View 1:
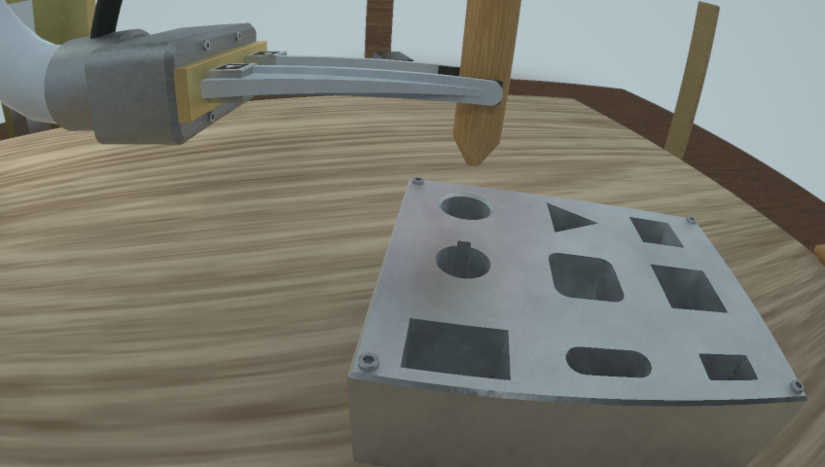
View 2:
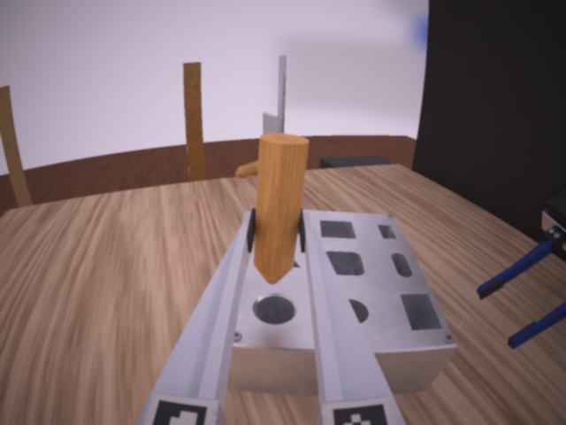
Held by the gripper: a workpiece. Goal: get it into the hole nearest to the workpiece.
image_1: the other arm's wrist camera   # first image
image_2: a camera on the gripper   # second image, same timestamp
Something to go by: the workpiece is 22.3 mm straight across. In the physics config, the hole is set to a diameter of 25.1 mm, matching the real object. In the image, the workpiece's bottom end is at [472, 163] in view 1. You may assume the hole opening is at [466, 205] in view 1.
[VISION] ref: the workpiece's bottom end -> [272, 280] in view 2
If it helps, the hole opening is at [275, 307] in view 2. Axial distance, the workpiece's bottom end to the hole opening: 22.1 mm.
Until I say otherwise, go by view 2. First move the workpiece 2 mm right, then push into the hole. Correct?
No. Swing the workpiece's top 3 deg left, pivoting on its tip. Then make that move, and slide it straight in.
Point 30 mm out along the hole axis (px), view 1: [473, 149]
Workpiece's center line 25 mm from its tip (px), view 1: [479, 114]
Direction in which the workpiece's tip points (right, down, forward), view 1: [-0.06, 0.81, 0.59]
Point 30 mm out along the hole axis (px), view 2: [275, 270]
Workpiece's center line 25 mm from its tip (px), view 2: [275, 245]
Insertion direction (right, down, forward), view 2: [-0.03, 0.89, 0.45]
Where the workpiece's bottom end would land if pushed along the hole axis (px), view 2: [271, 307]
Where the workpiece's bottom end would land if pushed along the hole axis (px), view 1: [467, 203]
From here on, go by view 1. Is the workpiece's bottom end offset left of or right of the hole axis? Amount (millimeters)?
0 mm
